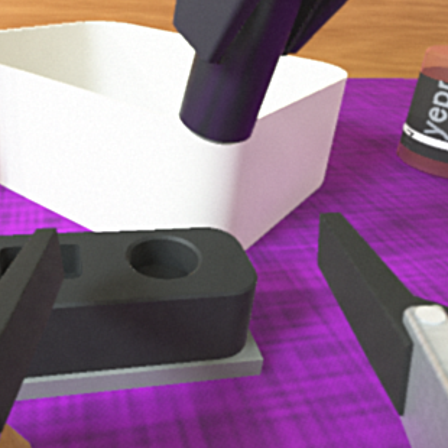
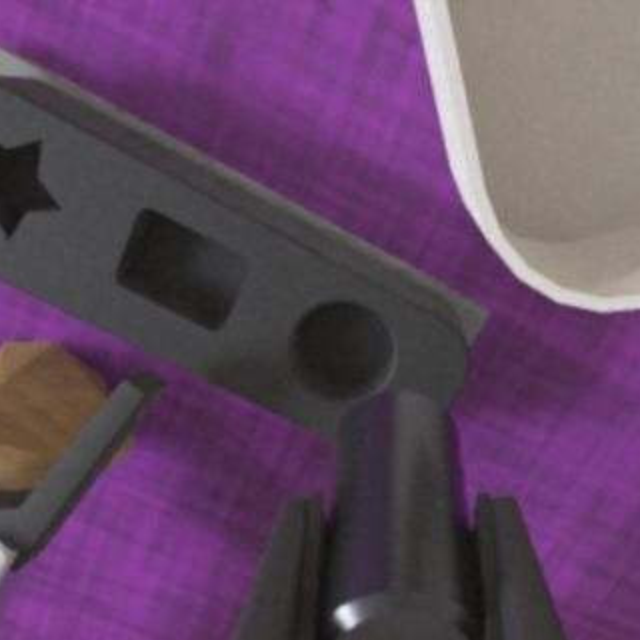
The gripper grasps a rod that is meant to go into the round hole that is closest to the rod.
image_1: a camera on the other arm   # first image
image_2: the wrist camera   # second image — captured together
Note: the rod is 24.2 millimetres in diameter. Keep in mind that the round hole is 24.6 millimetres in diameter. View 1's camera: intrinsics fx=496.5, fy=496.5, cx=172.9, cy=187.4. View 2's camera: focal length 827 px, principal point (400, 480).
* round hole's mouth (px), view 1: (163, 255)
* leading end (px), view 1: (213, 127)
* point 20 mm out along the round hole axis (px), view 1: (167, 205)
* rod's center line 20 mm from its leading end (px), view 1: (232, 69)
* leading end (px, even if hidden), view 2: (396, 438)
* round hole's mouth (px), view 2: (342, 353)
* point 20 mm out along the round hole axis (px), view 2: (336, 378)
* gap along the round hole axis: 46 mm
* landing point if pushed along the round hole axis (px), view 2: (397, 368)
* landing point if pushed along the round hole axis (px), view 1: (199, 249)

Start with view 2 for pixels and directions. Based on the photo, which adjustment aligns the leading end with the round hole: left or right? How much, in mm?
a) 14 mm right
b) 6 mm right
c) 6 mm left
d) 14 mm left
d

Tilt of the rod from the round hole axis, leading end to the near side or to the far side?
near side

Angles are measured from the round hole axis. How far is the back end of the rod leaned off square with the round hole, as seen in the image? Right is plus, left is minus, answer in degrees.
3°

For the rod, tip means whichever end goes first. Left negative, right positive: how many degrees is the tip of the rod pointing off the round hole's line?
-3°

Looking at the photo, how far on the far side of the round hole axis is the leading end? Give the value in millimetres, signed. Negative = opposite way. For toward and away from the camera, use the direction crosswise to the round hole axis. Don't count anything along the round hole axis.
2

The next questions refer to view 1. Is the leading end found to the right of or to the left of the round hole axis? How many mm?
12 mm right
